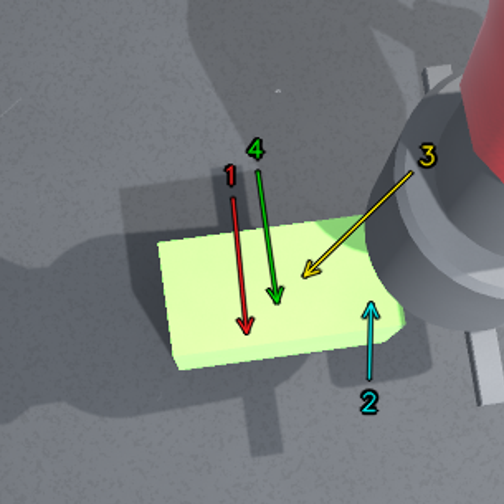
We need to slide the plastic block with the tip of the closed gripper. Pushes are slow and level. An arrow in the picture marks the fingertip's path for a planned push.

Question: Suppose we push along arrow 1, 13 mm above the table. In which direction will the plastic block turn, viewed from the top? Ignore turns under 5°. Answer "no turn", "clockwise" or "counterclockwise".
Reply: counterclockwise
